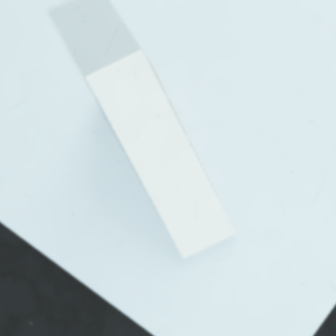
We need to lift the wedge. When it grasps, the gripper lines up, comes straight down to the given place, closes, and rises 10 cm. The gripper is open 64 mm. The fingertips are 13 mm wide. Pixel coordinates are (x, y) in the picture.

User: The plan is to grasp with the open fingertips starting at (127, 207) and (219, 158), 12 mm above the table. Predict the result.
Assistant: It's held firmly, and lifts cleanly.
